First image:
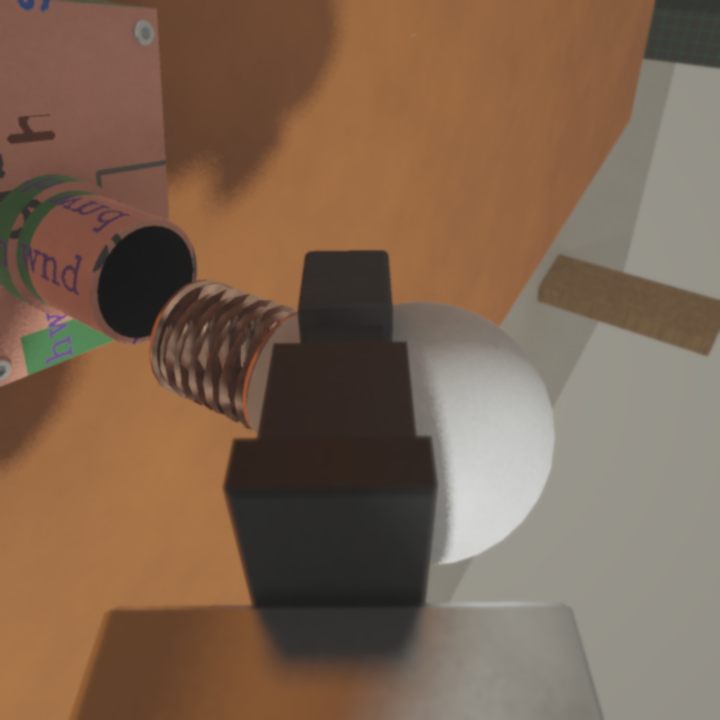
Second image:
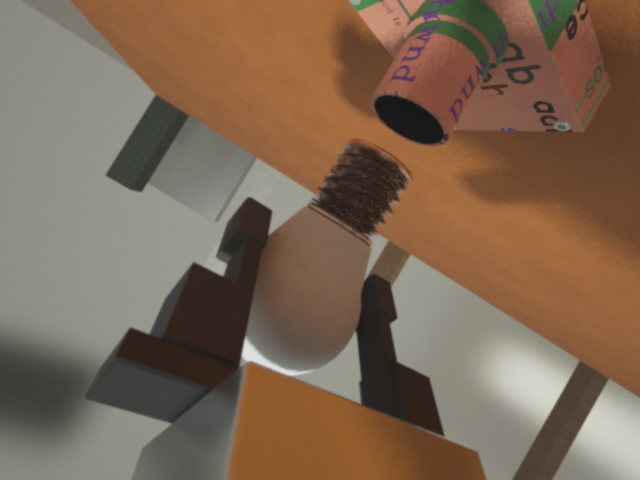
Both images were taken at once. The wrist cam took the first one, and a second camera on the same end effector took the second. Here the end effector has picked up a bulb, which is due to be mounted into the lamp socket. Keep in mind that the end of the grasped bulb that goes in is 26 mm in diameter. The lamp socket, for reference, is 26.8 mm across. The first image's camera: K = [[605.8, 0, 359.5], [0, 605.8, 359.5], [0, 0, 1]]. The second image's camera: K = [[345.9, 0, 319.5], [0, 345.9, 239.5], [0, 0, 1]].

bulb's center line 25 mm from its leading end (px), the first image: (285, 374)
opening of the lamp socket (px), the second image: (407, 121)
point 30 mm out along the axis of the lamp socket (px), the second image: (363, 195)

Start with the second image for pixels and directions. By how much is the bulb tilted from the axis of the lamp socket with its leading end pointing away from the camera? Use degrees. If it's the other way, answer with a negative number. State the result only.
-3

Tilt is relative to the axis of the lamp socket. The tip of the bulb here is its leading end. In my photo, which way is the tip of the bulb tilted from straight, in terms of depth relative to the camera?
Toward the camera
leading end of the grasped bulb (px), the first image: (192, 335)
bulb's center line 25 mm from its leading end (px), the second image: (339, 224)

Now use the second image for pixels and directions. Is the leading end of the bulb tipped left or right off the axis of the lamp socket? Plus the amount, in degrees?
1 degree right

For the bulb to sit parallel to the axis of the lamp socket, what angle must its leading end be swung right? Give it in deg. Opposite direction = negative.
-1
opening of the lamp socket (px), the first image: (148, 283)
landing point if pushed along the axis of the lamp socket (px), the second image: (409, 112)
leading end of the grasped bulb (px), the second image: (380, 160)
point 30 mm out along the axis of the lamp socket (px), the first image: (245, 326)

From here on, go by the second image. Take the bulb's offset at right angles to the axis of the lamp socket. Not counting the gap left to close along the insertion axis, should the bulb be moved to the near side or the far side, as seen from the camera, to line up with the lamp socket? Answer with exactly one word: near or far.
far

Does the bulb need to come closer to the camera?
No.
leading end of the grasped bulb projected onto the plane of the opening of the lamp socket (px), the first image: (134, 307)
